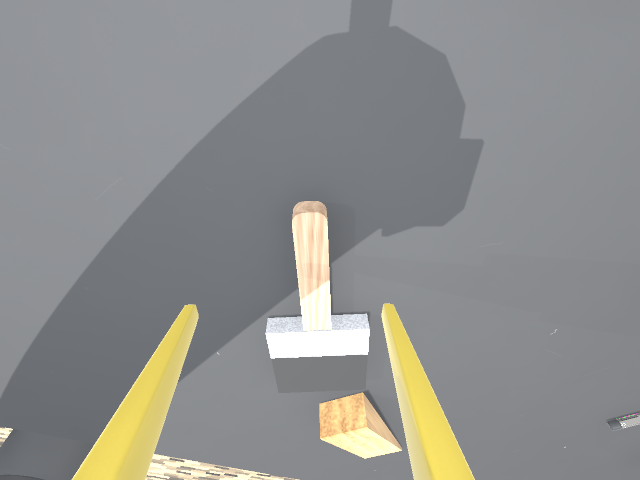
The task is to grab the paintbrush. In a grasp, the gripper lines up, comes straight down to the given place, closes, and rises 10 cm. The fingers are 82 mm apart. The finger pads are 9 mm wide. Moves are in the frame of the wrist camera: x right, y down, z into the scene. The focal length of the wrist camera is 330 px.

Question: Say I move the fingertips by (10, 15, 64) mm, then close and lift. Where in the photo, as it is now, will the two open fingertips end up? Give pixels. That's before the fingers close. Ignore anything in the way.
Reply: (250, 312) and (379, 311)

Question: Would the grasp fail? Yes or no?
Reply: No

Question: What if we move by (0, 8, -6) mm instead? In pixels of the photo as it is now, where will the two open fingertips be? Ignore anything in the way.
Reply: (191, 332) and (385, 331)

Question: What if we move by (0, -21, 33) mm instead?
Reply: (220, 259) and (370, 258)
